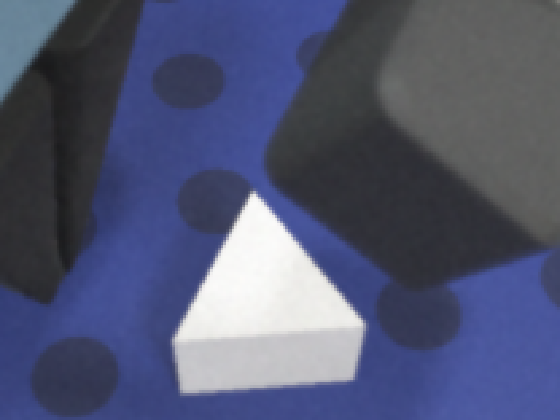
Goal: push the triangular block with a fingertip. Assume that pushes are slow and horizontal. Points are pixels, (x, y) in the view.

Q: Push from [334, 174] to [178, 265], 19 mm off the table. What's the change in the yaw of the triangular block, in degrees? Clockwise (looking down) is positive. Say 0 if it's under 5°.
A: -71
